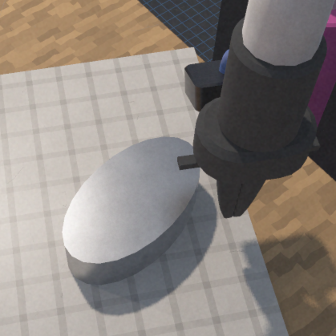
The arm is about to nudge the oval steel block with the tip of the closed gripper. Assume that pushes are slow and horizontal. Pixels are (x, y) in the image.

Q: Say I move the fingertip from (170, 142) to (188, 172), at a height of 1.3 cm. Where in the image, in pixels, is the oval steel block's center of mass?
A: (133, 208)

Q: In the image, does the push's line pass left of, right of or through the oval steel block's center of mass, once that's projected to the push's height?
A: Right of it

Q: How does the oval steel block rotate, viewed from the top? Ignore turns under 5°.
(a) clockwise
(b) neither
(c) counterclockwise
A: a
